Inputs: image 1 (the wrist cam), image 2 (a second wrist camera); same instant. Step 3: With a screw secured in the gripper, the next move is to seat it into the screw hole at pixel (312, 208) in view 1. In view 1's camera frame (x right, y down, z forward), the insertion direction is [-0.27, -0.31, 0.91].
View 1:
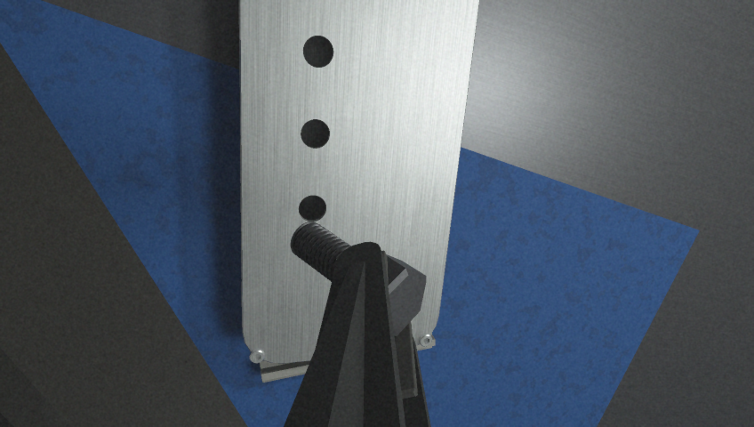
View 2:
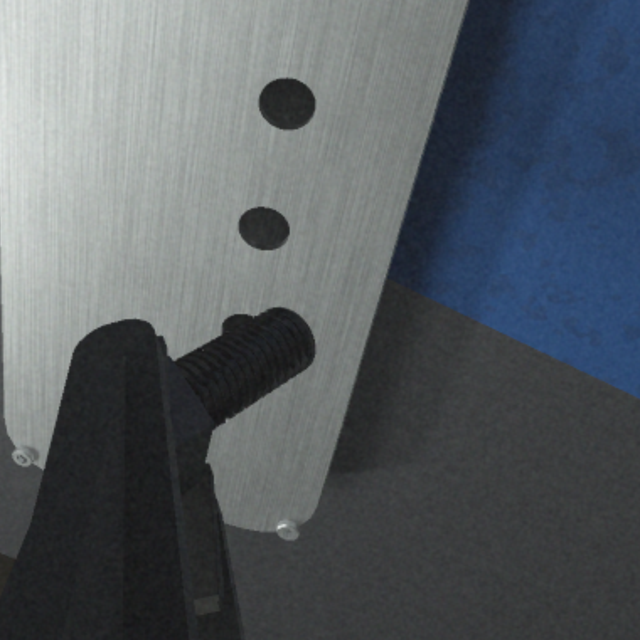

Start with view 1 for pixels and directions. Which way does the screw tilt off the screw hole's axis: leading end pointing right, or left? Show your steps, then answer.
Leading end at (305, 238)
30 mm back along its center line: (387, 295)
If it were straight, that would be at (325, 293)
The difference has a component of 57.3 px right
At about 4.83 px/mm, that's 57.3 / 4.83 = 11.9 mm
Its back end leans asin(11.9 / 30) = 23° that way, so its leading end points left
Final answer: Left

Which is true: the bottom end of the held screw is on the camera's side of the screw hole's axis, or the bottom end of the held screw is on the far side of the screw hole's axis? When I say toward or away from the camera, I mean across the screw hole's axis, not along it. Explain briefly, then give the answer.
View 1: leading end at (305, 238), screw hole at (312, 208)
View 2: leading end at (287, 339), screw hole at (287, 104)
Let g be the gap along the axis, d the offset away from view 1's camera, and s the offset to the right in view 1
s ≈ -5.3 mm
In view 1 it looks 6.1 mm out along the axis: 0.34 g + 0.94 d + 0.04 s = 6.1
In view 2 it looks 30.1 mm out along the axis: 0.45 g - 0.76 d + 0.46 s = 30.1
Solving: g = 51.9 mm, d = -12.1 mm
Final answer: Camera's side

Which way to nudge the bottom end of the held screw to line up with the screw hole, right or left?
Right

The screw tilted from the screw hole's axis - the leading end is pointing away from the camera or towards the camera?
Towards
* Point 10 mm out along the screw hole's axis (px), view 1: (316, 217)
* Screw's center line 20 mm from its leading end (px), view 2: (191, 395)
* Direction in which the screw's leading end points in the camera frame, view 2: [0.69, -0.29, 0.67]
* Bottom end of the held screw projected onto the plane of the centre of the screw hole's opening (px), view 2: (330, 158)
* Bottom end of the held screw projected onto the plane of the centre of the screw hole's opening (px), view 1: (286, 184)

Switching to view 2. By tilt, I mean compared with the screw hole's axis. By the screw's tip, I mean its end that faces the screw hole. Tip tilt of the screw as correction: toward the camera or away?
As correction, the tip should be tilted 6° toward the camera.

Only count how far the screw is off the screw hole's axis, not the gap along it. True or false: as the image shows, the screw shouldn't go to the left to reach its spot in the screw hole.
False
